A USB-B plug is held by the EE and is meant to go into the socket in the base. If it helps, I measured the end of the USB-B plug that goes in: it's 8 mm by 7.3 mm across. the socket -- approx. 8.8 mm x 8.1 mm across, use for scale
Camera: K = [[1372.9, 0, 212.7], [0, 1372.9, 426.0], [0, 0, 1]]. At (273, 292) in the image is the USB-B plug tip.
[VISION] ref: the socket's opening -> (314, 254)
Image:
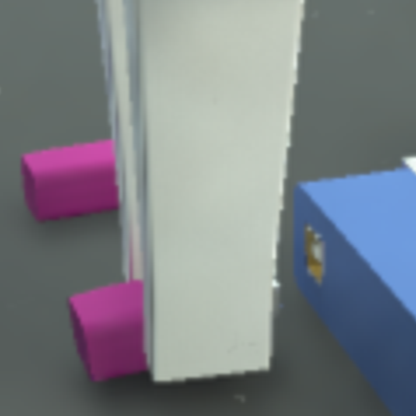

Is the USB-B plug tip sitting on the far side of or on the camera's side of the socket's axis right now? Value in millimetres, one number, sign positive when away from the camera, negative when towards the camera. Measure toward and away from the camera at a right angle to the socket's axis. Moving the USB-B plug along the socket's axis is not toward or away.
-8.6

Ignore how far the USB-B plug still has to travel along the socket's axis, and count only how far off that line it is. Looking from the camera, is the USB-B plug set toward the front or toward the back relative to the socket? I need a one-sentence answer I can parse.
It is set toward the front.

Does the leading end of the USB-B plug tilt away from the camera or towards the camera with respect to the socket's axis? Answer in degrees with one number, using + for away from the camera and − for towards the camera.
0

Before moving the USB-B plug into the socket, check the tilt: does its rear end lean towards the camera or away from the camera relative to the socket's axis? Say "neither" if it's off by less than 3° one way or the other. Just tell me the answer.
neither

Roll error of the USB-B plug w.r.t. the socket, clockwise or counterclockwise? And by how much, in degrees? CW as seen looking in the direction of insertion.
Hard to tell from this view: probably between 19° clockwise and 18° counterclockwise. A closer look or another angle would help.

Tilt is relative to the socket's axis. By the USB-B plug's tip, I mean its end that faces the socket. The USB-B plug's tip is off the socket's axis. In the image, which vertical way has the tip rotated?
Up

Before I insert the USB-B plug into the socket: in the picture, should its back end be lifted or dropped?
Lifted

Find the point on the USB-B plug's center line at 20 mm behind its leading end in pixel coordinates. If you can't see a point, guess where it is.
(167, 318)

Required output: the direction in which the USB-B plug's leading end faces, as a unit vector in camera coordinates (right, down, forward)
[0.95, -0.25, 0.21]

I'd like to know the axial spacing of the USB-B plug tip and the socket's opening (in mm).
11.5

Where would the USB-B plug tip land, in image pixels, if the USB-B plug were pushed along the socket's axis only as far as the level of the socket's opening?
(333, 283)
